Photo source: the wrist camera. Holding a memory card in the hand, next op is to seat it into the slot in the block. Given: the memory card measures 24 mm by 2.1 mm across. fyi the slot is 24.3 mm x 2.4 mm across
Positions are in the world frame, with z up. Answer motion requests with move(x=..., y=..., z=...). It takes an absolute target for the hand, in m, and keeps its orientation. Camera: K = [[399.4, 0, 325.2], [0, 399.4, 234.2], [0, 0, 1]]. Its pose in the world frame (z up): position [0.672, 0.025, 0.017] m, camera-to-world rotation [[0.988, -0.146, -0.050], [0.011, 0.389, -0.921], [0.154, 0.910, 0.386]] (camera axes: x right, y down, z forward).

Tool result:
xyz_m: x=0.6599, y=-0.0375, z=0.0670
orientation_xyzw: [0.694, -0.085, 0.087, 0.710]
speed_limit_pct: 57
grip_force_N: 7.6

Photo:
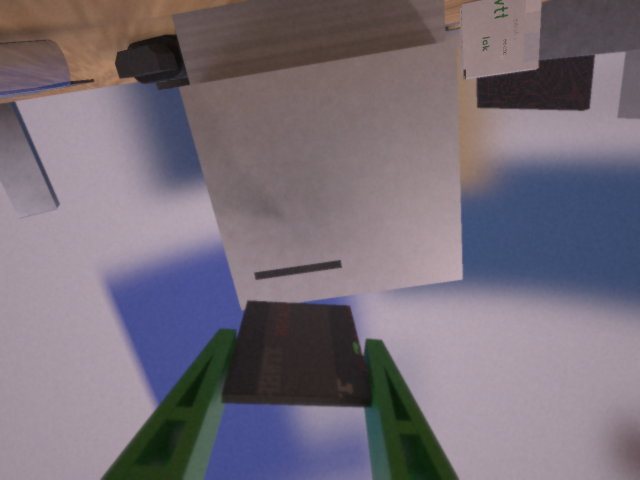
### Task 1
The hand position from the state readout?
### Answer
x=0.6599, y=-0.0375, z=0.0670
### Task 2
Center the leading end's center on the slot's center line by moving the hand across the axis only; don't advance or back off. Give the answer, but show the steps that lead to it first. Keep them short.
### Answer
Now at x=0.6599, y=-0.0375, z=0.0670
Move by x=-0.0012, y=0.0000, z=-0.0003
x: 0.6599 - 0.0012 = 0.6587
y: -0.0375 + 0.0000 = -0.0375
z: 0.0670 - 0.0003 = 0.0667
Answer: move(x=0.6587, y=-0.0375, z=0.0667)
